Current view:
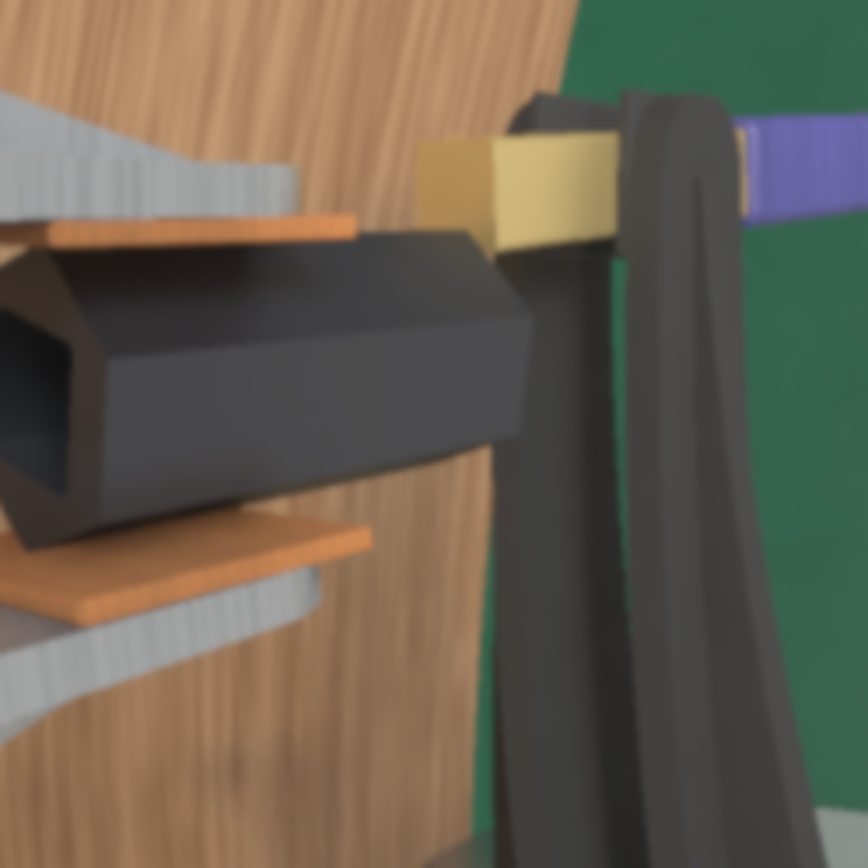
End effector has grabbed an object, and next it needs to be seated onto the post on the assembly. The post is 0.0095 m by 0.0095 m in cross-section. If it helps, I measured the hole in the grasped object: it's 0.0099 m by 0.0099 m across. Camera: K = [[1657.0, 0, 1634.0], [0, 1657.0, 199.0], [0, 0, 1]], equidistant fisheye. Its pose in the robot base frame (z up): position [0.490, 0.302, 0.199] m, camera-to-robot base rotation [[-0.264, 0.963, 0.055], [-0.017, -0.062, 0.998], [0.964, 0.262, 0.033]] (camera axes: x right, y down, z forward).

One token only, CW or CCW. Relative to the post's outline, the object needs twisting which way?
CCW

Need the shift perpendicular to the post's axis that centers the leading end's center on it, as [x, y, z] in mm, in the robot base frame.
[-12.1, 0.1, -3.6]

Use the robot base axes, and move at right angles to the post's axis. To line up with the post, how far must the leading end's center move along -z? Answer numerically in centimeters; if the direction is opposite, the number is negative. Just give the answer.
0.36

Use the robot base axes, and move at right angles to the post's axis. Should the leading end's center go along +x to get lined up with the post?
no

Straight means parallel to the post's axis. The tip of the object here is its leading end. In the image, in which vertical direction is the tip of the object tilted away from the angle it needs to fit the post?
Down

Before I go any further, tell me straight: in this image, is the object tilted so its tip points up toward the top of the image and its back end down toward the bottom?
No

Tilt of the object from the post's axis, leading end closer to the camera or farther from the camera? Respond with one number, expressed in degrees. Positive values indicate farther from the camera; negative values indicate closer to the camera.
0

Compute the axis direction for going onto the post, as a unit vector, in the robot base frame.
[0.00, 1.00, 0.02]
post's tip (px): [455, 195]
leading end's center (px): [452, 347]
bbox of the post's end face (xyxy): [415, 138, 497, 252]
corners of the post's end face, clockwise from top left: [415, 140], [493, 138], [497, 252], [419, 251]
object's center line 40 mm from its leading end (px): [101, 391]
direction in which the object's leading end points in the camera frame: [0.00, 0.00, 1.00]
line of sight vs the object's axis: 41°
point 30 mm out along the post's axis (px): [206, 219]
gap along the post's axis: 0.19 cm
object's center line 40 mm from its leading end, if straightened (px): [104, 426]
